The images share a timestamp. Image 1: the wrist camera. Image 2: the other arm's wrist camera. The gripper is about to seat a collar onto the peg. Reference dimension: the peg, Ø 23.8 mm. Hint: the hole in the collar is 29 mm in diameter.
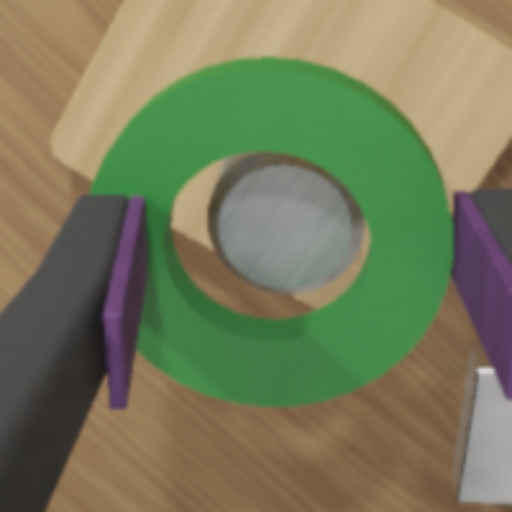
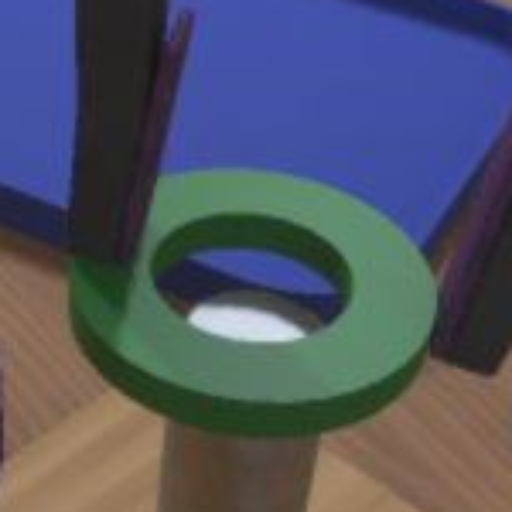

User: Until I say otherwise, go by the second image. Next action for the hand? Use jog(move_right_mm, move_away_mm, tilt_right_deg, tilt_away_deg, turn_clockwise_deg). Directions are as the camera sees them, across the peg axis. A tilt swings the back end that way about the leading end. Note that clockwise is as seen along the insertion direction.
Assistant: jog(1.7, -1.1, 0, 0, 0)
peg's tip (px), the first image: [284, 228]
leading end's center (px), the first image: [270, 230]
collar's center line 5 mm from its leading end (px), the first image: [267, 244]
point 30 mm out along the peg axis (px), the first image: [267, 322]
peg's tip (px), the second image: [255, 334]
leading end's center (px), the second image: [246, 310]
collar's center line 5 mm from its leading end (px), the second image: [250, 283]
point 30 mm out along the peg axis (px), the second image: [280, 164]
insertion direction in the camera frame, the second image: [-0.04, 0.81, 0.59]
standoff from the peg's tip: 3.3 mm
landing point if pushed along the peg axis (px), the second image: [244, 327]
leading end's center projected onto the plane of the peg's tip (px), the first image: [272, 221]
